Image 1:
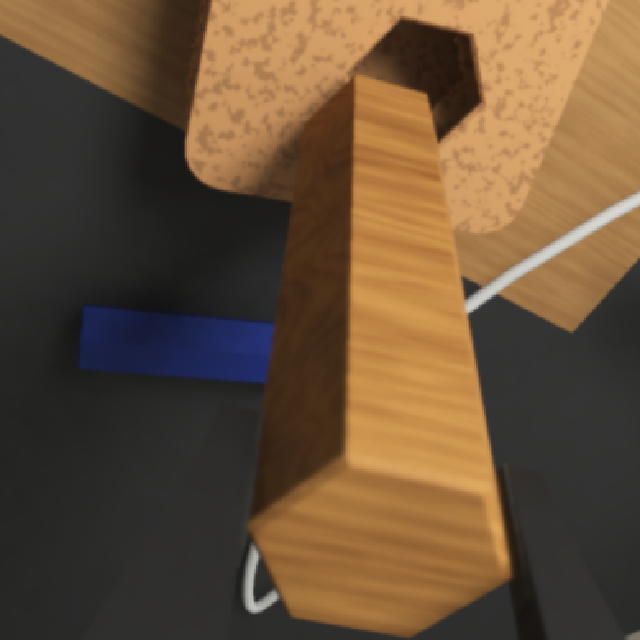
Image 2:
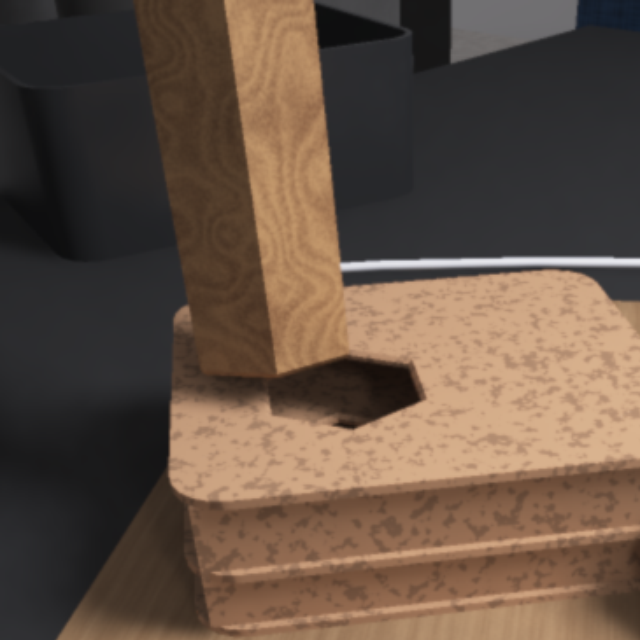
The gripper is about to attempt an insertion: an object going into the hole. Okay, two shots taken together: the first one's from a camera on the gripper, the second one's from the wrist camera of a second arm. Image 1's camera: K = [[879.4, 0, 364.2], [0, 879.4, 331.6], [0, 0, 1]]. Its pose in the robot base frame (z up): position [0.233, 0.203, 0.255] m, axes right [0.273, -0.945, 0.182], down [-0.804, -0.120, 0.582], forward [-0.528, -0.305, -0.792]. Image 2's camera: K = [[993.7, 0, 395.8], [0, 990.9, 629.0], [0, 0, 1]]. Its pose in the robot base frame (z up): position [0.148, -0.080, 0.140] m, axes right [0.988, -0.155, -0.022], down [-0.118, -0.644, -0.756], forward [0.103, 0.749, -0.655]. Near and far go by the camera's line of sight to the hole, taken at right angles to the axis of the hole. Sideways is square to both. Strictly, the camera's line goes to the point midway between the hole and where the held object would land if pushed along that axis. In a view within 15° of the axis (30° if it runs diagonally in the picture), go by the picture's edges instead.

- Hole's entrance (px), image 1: (416, 90)
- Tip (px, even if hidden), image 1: (373, 140)
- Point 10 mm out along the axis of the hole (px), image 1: (425, 104)
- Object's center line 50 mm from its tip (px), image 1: (375, 229)
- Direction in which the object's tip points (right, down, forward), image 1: [0.00, -0.57, 0.82]
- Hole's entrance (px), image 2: (342, 385)
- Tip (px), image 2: (274, 356)
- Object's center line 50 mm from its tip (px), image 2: (239, 111)
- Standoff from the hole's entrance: 4 mm
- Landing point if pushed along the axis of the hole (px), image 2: (276, 373)
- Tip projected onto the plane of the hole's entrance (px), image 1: (370, 133)

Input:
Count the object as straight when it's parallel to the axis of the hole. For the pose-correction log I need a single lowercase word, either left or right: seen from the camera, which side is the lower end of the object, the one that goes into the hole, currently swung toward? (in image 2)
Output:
right

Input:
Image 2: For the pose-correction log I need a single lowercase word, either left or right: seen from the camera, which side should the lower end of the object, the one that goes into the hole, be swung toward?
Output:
left

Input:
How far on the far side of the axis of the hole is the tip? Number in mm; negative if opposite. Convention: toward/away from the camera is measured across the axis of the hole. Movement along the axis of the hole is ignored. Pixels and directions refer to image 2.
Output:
8

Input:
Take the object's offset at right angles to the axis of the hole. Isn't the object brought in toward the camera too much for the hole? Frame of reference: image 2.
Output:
No

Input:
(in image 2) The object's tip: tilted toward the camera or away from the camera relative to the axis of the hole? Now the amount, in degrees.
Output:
Toward, 10 degrees

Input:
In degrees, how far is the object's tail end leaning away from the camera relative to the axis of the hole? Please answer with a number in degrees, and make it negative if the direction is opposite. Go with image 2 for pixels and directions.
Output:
10

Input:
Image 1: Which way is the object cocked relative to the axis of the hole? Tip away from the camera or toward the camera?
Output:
Away

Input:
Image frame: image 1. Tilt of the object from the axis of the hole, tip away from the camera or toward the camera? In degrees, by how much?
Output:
Away, 6 degrees
